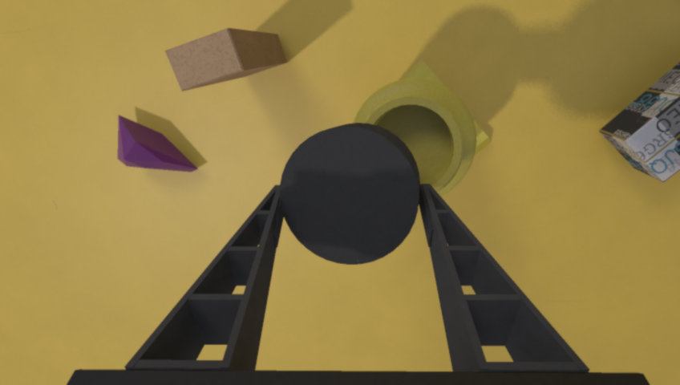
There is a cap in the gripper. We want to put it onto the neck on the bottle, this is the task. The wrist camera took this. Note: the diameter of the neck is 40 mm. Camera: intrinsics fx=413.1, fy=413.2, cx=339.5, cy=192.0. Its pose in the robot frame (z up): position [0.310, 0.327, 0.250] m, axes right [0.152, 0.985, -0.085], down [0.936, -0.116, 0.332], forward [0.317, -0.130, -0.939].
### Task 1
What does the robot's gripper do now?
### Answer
Move the cap 17.1 mm to the right and 11.7 mm toward the top of the picture. Then push it straight on.
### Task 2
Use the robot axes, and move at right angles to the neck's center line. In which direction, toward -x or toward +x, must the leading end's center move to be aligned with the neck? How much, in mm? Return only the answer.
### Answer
-x, 9.4 mm
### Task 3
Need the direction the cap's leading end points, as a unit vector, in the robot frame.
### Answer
[0.14, 0.10, -0.99]
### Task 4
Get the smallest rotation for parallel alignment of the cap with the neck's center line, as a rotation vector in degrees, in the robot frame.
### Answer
[0, 0, 0]
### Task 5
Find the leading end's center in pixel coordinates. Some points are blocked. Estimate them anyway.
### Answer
(359, 183)
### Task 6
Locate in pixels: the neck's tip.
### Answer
(409, 148)
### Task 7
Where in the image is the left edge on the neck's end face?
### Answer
(358, 147)
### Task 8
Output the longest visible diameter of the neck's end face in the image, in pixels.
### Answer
103 px
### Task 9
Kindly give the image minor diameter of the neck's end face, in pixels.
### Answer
101 px
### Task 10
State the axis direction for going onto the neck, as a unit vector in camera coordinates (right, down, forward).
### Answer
[0.20, -0.21, 0.96]
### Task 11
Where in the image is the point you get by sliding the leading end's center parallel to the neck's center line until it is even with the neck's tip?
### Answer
(363, 177)
